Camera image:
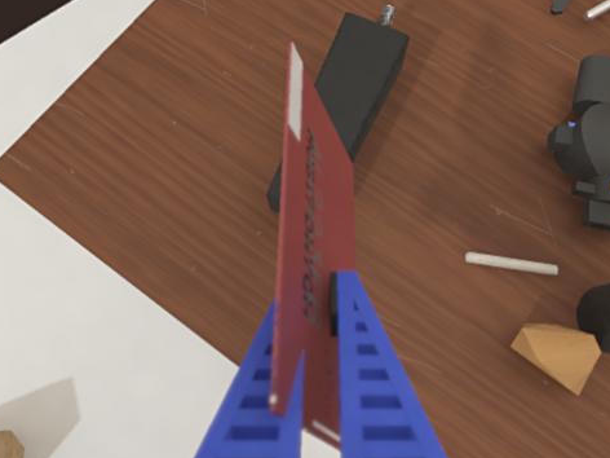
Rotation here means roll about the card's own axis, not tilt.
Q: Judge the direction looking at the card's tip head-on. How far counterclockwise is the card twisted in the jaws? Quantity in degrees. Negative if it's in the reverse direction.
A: -18
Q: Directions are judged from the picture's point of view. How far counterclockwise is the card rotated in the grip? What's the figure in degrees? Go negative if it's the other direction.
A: 18
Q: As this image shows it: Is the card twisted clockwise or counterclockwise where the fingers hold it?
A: counterclockwise
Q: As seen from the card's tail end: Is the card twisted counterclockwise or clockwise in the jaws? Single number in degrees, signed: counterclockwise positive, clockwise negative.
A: 18
